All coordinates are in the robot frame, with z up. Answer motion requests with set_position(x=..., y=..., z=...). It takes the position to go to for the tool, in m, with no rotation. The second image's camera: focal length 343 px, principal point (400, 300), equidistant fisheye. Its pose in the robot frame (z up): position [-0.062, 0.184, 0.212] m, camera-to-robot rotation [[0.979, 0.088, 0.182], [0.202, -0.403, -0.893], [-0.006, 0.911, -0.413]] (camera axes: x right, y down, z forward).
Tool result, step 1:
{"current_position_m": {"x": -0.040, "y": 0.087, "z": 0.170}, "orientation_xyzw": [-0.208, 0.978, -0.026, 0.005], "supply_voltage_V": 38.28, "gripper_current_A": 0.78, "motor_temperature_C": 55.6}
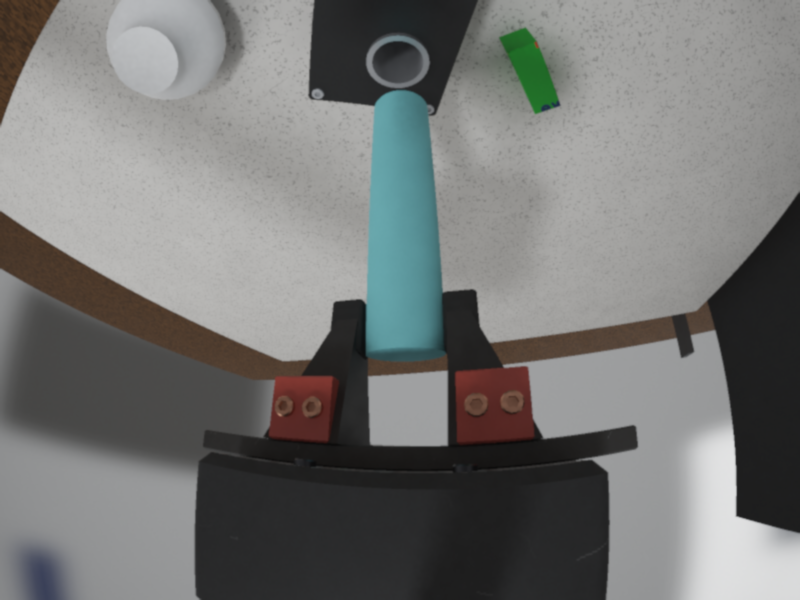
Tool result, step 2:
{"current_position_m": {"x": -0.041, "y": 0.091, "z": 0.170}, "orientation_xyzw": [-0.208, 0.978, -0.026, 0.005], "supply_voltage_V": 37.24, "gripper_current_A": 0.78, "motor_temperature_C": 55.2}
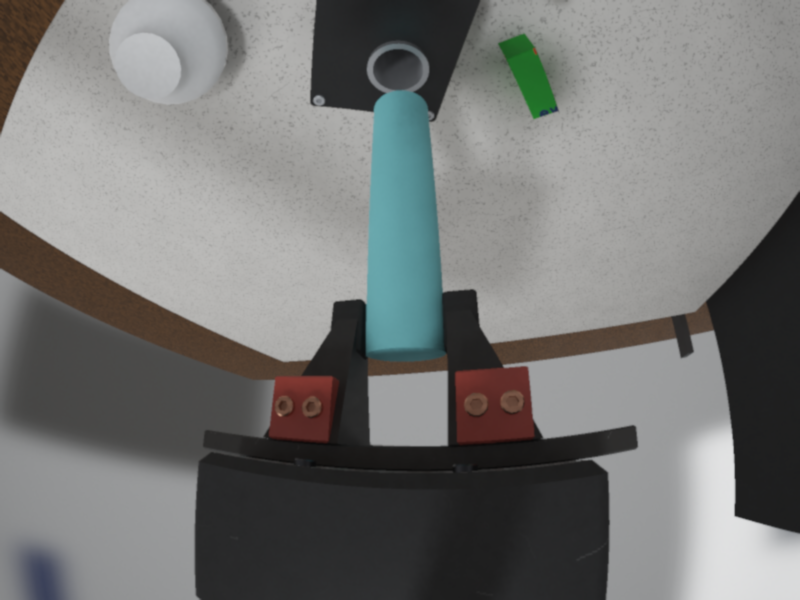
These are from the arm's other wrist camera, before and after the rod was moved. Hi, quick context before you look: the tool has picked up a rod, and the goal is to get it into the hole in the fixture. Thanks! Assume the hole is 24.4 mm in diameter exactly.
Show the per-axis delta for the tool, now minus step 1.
{"x": -0.001, "y": 0.004, "z": 0.000}

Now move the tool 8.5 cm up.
set_position(x=-0.041, y=0.091, z=0.255)
